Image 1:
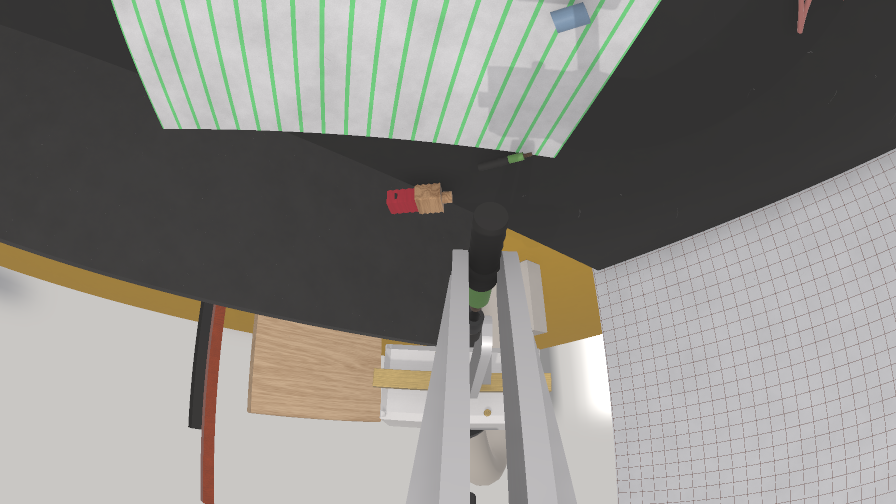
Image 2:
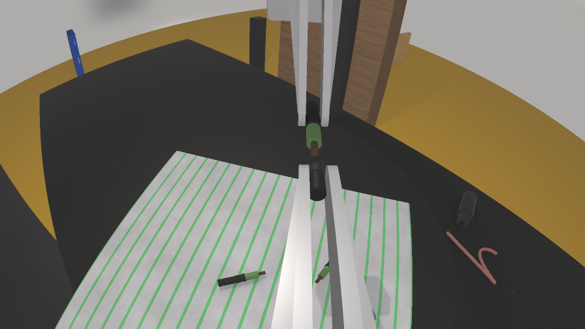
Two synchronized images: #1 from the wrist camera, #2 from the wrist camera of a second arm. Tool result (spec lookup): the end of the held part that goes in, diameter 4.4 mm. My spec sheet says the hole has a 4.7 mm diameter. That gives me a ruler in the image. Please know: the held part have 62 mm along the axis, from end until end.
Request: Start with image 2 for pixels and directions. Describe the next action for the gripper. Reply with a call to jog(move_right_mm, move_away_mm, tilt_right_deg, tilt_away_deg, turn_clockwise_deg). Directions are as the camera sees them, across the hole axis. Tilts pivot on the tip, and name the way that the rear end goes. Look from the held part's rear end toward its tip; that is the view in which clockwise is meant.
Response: jog(0.0, -0.1, 0, 0, 0)
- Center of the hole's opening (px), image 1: (474,316)
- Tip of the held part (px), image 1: (475,306)
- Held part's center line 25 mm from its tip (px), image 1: (480,278)
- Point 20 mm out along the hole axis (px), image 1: (477,296)
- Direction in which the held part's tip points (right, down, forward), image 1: [-0.01, 0.50, 0.87]
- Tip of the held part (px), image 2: (314,153)
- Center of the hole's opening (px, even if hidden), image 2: (315,163)
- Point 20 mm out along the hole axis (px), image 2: (314,142)
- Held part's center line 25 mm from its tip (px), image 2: (313,130)
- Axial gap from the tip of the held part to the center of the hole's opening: 0.0098 m
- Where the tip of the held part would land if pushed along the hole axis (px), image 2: (315,163)
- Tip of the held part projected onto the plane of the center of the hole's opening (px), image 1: (474,315)
